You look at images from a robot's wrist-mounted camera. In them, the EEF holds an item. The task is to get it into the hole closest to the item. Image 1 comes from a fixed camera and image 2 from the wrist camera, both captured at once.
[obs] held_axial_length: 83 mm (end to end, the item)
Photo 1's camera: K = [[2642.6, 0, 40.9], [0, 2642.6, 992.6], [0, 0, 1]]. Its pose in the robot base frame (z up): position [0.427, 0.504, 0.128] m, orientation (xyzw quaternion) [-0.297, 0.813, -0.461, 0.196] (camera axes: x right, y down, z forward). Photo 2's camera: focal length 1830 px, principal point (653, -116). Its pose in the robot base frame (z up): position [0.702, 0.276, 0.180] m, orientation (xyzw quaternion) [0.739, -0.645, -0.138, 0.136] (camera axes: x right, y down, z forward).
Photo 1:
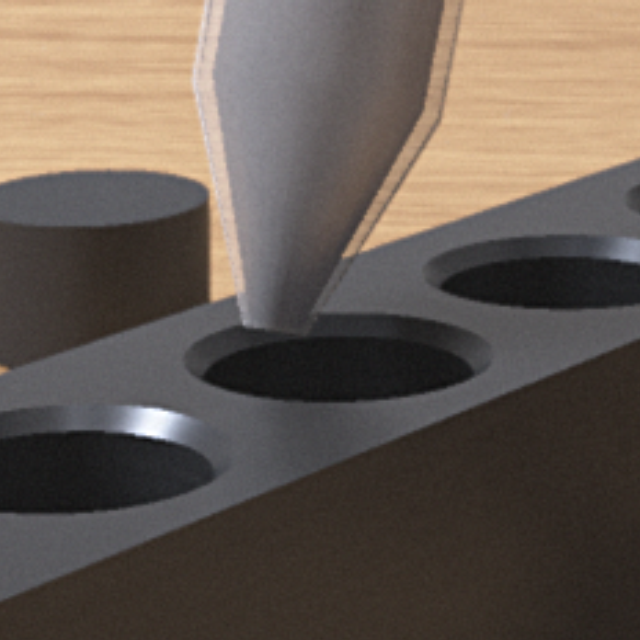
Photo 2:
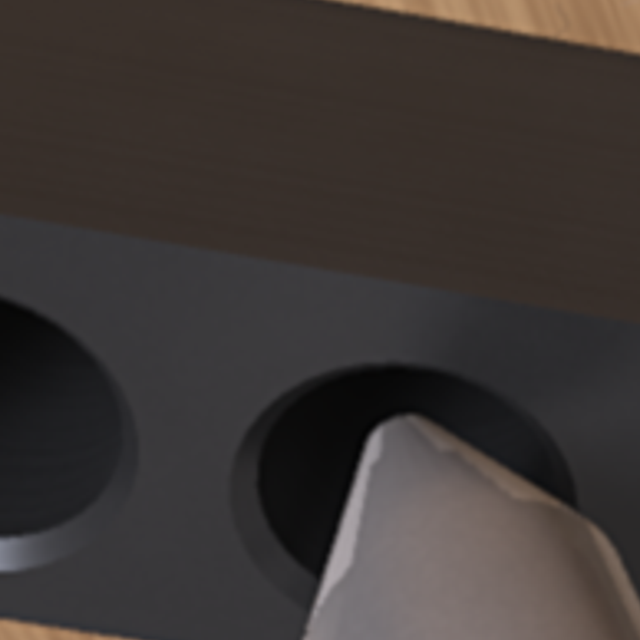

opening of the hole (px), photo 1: (337, 355)
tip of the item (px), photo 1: (274, 332)
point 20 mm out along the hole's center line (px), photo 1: (340, 155)
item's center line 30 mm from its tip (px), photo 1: (329, 31)
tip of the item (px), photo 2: (402, 446)
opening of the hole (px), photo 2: (403, 506)
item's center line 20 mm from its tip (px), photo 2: (458, 606)
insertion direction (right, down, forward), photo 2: [0.03, -0.38, 0.92]
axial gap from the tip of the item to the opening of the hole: 1.3 mm
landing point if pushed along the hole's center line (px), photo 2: (404, 436)
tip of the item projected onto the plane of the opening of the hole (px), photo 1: (274, 344)
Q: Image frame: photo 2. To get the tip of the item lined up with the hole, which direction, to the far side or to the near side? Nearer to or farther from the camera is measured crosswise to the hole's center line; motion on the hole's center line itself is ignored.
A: far side
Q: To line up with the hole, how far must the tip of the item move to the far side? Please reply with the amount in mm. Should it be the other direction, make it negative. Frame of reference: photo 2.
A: 7.7
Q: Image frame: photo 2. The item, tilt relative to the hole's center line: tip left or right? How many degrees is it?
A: left, 21°
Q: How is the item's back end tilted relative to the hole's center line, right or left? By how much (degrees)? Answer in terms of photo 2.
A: right, 21°
